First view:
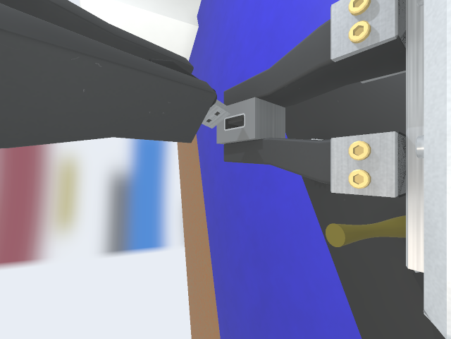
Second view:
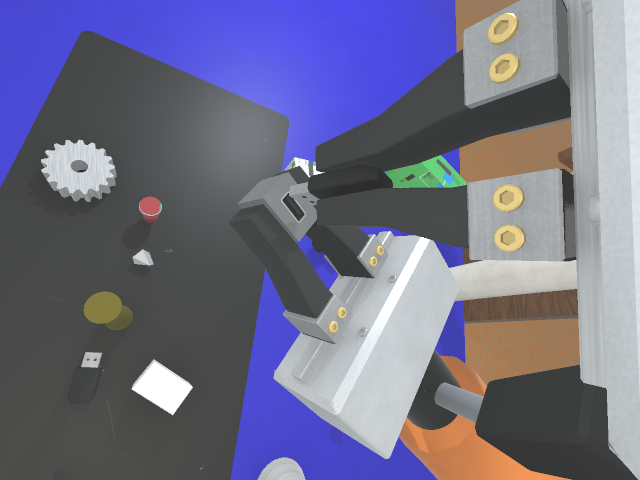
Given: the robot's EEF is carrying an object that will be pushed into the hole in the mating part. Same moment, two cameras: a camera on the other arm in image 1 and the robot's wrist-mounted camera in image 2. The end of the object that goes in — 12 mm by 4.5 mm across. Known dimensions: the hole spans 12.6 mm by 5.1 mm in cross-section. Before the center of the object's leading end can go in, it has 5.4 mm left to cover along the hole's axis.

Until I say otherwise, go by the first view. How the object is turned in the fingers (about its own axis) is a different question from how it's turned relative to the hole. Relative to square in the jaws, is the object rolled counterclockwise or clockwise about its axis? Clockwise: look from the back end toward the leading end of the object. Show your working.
Across its leading end, its midline runs from (211, 125) to (229, 110)
Square in the fingers, that would run from (212, 127) to (228, 107)
So it's rolled about 16° clockwise
Answer: clockwise
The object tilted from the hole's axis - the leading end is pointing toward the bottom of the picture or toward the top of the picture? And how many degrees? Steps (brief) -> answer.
Leading end at (220, 118)
10 mm back along its center line: (205, 109)
If it were straight, that would be at (202, 114)
The difference has a component of 5.0 px toward the top of the picture
At about 2.38 px/mm, that's 5.0 / 2.38 = 2.1 mm
Its back end leans asin(2.1 / 10) = 12° that way, so its leading end points toward the bottom of the picture
Answer: down, 12°
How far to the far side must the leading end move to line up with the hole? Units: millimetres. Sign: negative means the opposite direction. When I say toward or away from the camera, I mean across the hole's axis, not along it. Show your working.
The first view: leading end at (220, 118), hole at (234, 122)
The second view: leading end at (298, 196), hole at (293, 207)
Let g be the gap along the axis, d the offset away from the first view's camera, and s the offset downward in the first view
s ≈ -0.6 mm
In the first view it looks 6.8 mm out along the axis: 0.72 g + 0.69 d = 6.8
In the second view it looks -4.2 mm across the axis (down is positive): -0.96 d + 0.29 s = -4.2
Solving: g = 5.4 mm, d = 4.2 mm
Answer: -4.2
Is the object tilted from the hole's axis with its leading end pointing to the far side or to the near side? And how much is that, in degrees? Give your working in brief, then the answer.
If it were straight, the object would be seen about 50° from end-on
It's seen about 47° from end-on
Its back end leans 50 - 47 = 3° to the near side, so its leading end points to the far side
Answer: far side, 3°
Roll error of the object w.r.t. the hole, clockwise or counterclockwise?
counterclockwise
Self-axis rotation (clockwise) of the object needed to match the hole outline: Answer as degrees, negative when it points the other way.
29
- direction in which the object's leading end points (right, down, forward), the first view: [0.63, 0.18, 0.75]
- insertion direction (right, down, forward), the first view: [0.73, 0.00, 0.68]
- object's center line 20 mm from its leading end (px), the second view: (338, 189)
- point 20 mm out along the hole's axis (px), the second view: (324, 202)
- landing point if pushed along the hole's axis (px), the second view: (291, 197)
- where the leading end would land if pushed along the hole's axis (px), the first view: (228, 119)
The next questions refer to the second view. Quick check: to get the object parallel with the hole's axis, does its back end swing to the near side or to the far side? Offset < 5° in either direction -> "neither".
near side
